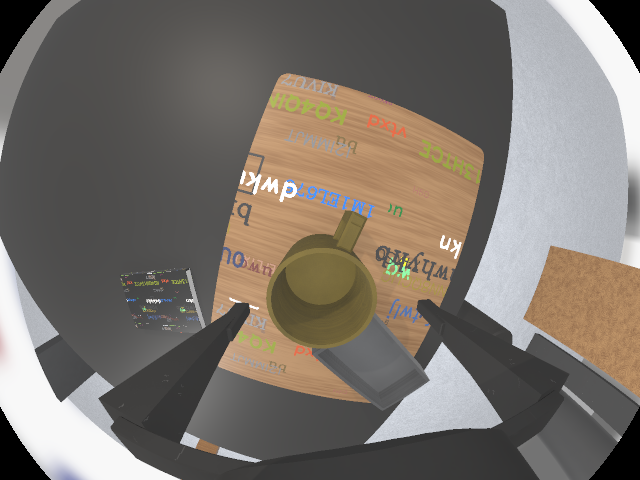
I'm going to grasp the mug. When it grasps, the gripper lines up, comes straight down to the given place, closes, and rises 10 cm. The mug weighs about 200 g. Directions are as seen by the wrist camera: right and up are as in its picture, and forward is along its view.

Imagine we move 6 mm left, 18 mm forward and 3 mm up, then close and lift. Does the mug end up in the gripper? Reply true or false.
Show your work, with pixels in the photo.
Open fingertips: (249, 296) and (399, 294)
Their height above the table: 85 mm
Way in: clear.
Between the pads: nothing. They close 6 mm short of it.
Answer: false
